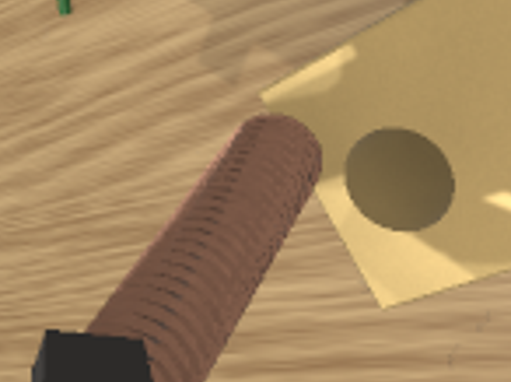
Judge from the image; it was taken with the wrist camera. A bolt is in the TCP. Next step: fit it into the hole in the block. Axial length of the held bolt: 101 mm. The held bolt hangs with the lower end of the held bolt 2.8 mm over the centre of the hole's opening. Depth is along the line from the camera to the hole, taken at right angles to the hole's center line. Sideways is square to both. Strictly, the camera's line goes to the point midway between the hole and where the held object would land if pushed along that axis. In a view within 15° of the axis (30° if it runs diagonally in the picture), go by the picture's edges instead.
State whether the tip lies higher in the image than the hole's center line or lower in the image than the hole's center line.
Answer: higher
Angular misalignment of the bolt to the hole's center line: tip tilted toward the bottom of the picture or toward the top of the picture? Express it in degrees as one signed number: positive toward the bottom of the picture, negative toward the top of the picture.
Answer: -12
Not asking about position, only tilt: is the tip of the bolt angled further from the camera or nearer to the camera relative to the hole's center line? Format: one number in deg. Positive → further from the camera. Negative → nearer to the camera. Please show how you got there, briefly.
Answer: If it were straight, the bolt would be seen about 34° from end-on
It's seen about 31° from end-on
Its tail end leans 34 - 31 = 3° nearer to the camera, so its tip points further from the camera
So: 3
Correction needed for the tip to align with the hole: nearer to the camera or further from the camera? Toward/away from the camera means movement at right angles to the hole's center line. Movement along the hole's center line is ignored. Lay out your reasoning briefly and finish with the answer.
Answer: Tip at (276, 154), hole at (397, 180)
Gap along the axis ≈ 2.8 mm
Pushed straight in, it lands at (284, 149)
Its miss has a component of 65.6 px further from the camera
Scale that way ≈ 5.49 px/mm
Offset = 65.6 / 5.49 = 11.9 mm
So: nearer
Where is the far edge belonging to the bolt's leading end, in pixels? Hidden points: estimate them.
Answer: (248, 179)
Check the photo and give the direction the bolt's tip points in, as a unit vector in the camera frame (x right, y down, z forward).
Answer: [0.47, -0.49, 0.73]
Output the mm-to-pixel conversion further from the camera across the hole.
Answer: 5.9
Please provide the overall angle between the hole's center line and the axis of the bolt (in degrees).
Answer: 12°
